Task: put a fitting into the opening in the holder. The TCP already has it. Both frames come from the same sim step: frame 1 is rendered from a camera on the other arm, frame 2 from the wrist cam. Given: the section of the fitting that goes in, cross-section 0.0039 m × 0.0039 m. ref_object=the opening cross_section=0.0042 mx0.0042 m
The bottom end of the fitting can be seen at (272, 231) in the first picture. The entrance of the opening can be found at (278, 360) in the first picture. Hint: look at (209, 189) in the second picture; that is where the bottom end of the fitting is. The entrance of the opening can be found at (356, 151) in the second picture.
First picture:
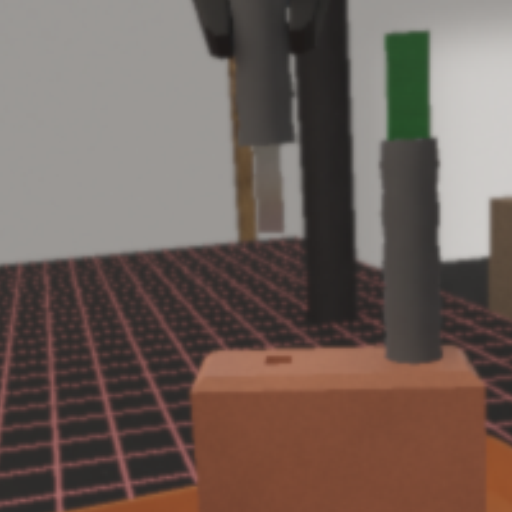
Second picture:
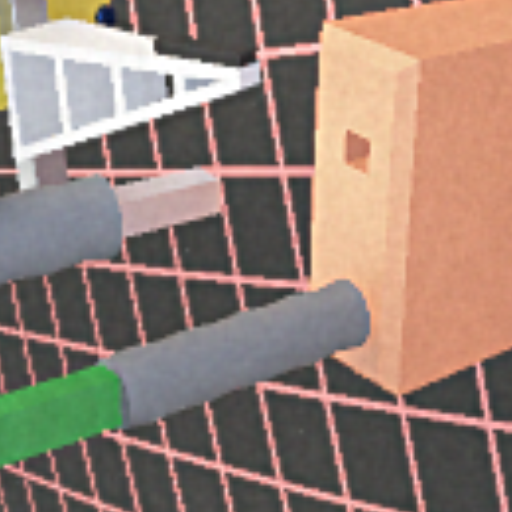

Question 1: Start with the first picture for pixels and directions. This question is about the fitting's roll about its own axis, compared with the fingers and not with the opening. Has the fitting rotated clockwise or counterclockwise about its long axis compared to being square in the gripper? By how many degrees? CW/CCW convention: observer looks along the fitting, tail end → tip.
Unclear from this view: probably between 6° clockwise and 33° counterclockwise. I'd look again from closer, or from another side.

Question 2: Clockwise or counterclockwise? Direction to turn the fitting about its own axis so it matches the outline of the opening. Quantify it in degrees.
Can't tell exactly from this view: somewhere between 13° clockwise and 26° counterclockwise. I'd look again from closer, or from another side.
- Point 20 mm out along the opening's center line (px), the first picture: (272, 234)
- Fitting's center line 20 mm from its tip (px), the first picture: (264, 98)
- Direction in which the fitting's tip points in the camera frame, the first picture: [0.07, 0.98, 0.16]
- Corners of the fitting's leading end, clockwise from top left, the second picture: (199, 166), (220, 178), (220, 212), (199, 200)
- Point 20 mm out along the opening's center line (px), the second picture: (213, 188)
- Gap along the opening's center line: 21 mm
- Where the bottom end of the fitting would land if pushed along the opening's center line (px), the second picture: (356, 151)
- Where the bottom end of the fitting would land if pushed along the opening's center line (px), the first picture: (278, 360)
